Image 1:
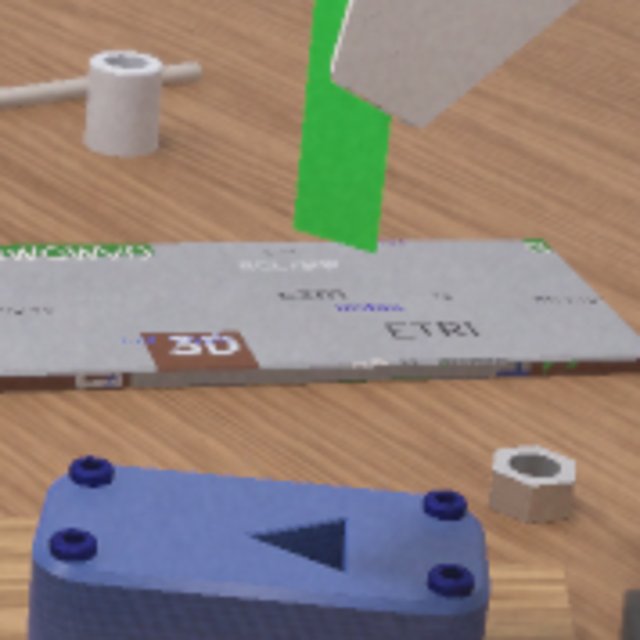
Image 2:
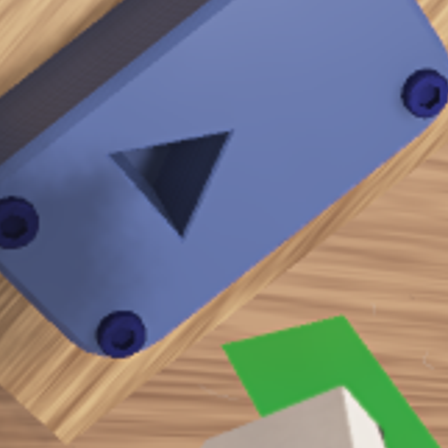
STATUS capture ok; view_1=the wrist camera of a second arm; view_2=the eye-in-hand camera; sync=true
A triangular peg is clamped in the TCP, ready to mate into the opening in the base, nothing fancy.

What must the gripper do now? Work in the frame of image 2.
It's lined up and straight, so guide it straight in.
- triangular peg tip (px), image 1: [348, 234]
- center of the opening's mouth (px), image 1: [313, 541]
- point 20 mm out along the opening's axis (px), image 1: [328, 400]
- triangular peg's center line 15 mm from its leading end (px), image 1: [360, 117]
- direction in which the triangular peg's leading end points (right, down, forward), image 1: [-0.09, 0.92, 0.37]
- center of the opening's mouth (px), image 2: [174, 176]
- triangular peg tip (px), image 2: [285, 360]
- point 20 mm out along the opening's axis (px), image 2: [221, 252]
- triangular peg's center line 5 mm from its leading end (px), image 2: [303, 389]
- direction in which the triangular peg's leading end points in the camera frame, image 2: [-0.36, -0.44, 0.82]
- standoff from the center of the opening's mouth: 42.4 mm
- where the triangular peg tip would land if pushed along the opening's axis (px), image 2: [171, 175]
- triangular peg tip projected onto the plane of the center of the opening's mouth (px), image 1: [315, 542]
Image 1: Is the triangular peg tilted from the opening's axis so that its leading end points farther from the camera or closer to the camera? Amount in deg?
0.0°
